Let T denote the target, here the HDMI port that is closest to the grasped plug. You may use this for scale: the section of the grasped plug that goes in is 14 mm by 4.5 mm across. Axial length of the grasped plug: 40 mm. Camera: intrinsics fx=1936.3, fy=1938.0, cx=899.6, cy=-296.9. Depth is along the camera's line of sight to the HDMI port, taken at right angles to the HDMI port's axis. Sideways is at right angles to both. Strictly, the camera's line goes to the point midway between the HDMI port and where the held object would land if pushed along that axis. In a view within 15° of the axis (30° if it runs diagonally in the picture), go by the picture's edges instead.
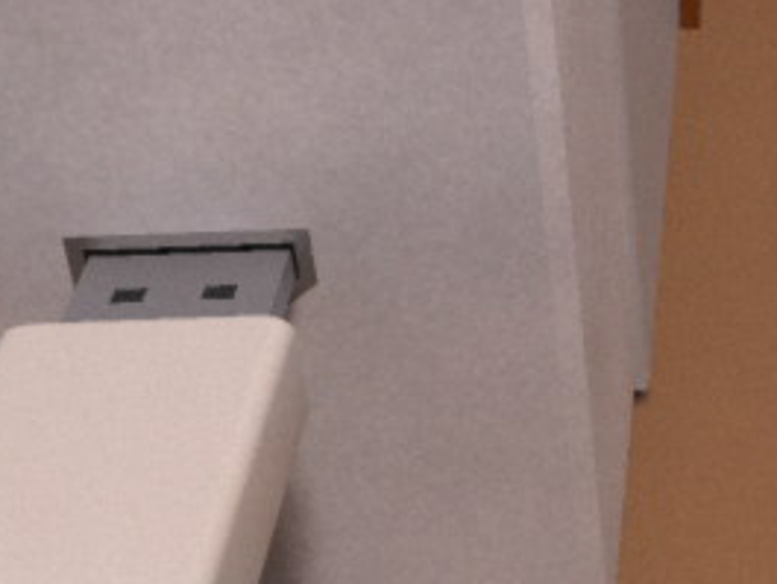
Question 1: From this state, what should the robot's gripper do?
It's lined up and straight, so push it straight in.
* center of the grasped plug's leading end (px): (196, 275)
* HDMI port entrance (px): (194, 274)
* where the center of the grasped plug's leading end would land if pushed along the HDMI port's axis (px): (196, 274)
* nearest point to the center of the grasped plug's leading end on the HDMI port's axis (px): (193, 276)
